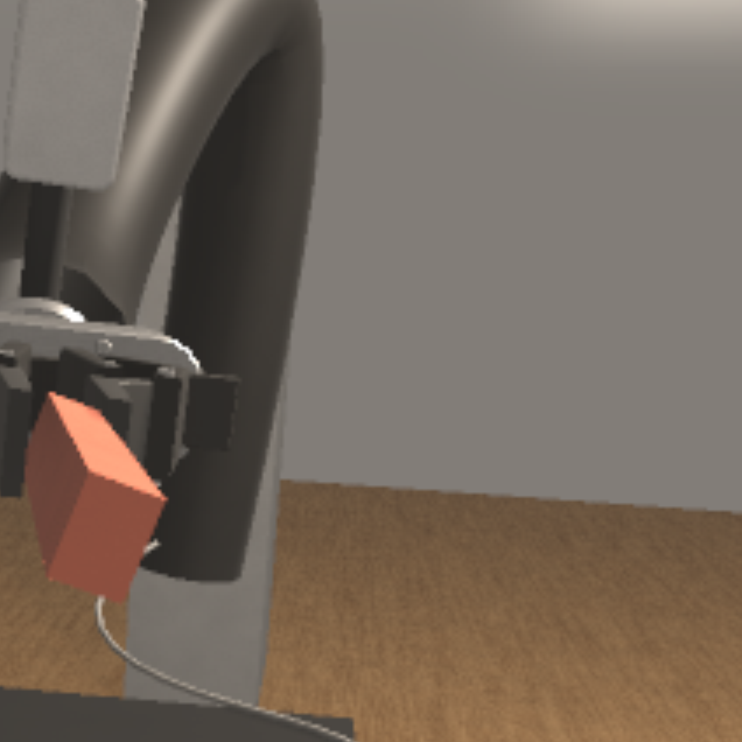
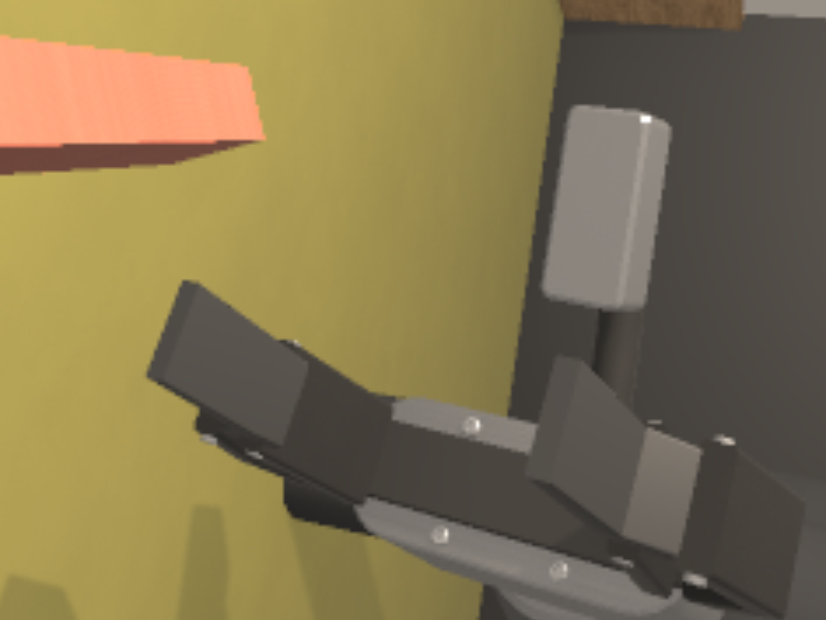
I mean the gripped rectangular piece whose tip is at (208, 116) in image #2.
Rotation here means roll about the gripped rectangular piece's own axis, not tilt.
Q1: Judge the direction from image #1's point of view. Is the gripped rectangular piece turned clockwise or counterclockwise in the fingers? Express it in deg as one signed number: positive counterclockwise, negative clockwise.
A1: -15
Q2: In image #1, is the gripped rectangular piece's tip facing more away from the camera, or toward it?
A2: toward
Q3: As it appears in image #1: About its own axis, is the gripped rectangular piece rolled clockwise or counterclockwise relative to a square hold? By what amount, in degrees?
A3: clockwise, 15 degrees
